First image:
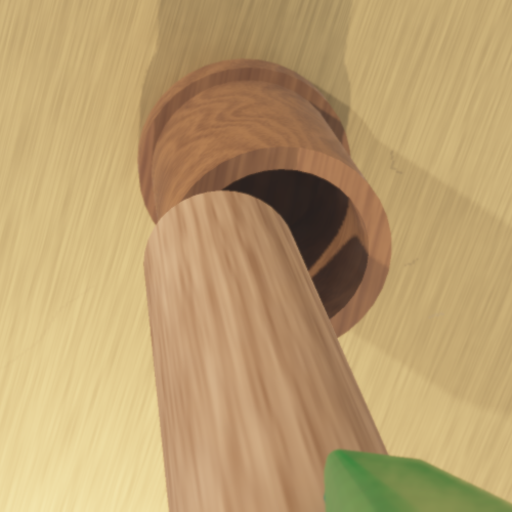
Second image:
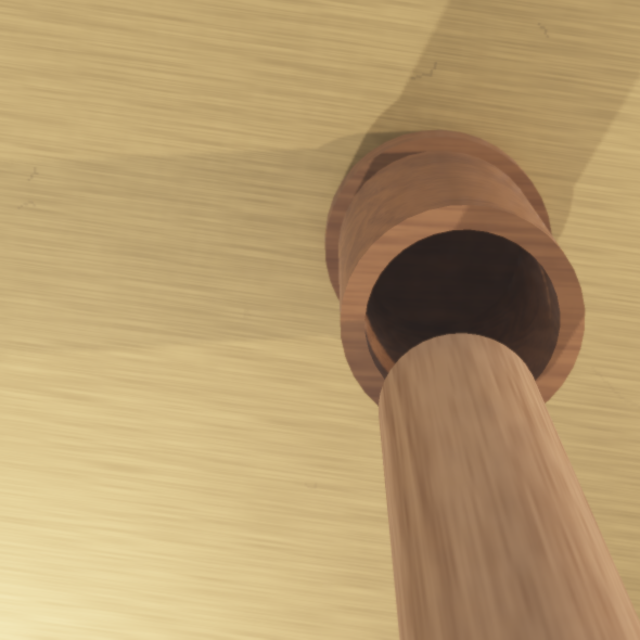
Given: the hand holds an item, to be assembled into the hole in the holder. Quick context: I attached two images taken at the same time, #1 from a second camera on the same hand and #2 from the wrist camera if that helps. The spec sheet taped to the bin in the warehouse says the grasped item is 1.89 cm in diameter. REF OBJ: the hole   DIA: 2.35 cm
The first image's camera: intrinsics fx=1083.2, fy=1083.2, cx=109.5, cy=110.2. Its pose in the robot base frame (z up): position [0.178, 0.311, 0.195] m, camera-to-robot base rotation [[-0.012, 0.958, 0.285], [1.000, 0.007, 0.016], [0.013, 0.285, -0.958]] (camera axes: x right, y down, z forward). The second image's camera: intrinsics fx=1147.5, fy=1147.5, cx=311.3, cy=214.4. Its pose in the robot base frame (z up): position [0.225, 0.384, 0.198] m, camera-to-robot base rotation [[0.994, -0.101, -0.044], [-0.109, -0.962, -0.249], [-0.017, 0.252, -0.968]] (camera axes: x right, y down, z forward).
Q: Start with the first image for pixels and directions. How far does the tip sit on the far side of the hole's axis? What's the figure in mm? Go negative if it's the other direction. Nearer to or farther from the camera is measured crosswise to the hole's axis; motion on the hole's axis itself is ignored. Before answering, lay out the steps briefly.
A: The first image: tip at (220, 262), hole at (277, 254)
The second image: tip at (458, 409), hole at (462, 323)
Let g be the gap along the axis, d the offset away from the first image's camera, and s the offset to the right in the first image
s ≈ -7.2 mm
In the first image it looks -1.6 mm out along the axis: 0.44 g + 0.9 d + 0.05 s = -1.6
In the second image it looks -3.4 mm across the axis (right is positive): 0.99 d - 0.12 s = -3.4
Solving: g = 6.0 mm, d = -4.3 mm
Answer: -4.3
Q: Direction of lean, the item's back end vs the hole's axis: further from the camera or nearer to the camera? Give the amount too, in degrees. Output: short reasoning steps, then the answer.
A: Tip at (220, 262)
30 mm back along its center line: (254, 393)
If it were straight, that would be at (254, 393)
The difference has a component of 0.0 px further from the camera
At about 9.14 px/mm, that's 0.0 / 9.14 = 0.0 mm
Its back end leans asin(0.0 / 30) = 0° that way
Answer: 0°
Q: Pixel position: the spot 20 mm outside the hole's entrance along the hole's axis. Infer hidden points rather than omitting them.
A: (306, 329)
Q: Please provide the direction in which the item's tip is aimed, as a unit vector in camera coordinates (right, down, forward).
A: [-0.01, -0.29, 0.96]
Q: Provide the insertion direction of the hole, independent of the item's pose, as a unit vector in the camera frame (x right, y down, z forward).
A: [-0.01, -0.29, 0.96]
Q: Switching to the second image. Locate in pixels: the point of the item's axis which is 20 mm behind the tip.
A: (480, 492)
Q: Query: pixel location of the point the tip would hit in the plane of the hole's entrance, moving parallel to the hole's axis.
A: (453, 388)
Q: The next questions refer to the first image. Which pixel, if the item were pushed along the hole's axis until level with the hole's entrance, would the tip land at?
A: (214, 242)
